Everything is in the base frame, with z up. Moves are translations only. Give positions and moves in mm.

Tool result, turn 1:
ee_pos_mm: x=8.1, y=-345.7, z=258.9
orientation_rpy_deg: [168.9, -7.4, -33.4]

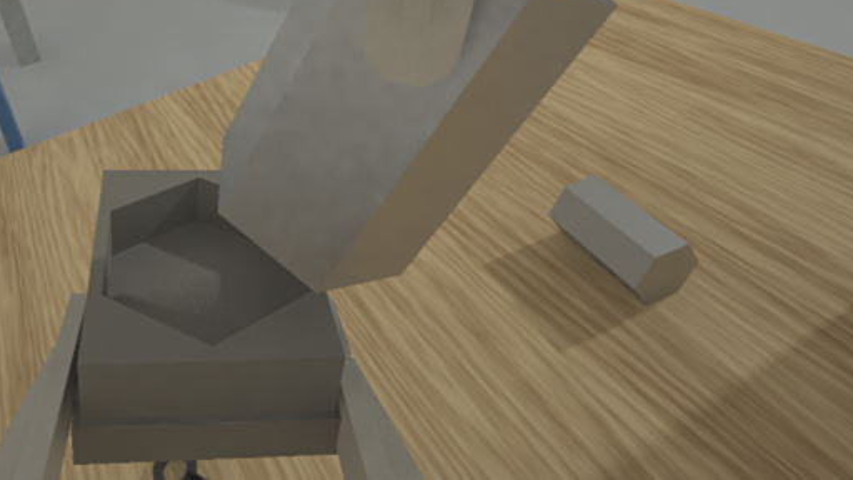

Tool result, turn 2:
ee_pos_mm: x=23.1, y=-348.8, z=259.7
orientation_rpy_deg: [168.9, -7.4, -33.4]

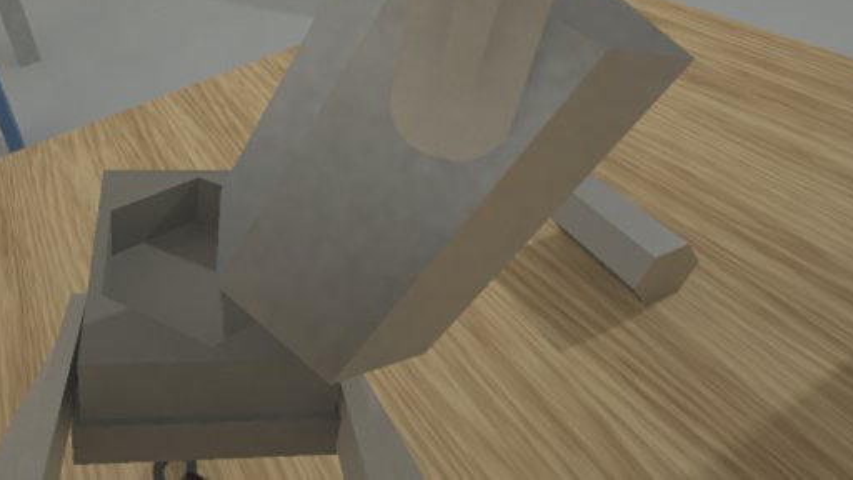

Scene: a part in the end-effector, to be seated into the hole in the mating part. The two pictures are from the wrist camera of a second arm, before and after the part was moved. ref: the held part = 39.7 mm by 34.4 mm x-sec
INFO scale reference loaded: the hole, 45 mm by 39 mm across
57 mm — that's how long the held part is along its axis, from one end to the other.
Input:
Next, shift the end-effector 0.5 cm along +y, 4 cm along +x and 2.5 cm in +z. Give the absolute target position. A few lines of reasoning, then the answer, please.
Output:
Now at x=23.1, y=-348.8, z=259.7
Move by x=40.0, y=5.0, z=25.0
x: 23.1 + 40.0 = 63.1
y: -348.8 + 5.0 = -343.8
z: 259.7 + 25.0 = 284.7
Final answer: x=63.1, y=-343.8, z=284.7
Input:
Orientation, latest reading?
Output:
[168.9, -7.4, -33.4]
